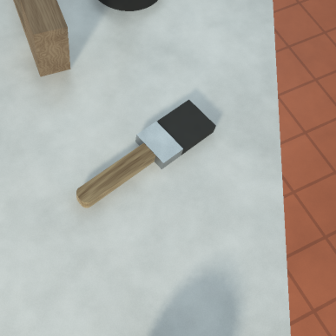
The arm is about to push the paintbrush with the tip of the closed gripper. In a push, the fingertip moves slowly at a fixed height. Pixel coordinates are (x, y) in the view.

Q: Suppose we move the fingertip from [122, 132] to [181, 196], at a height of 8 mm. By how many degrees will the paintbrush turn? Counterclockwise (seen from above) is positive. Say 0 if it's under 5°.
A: 48
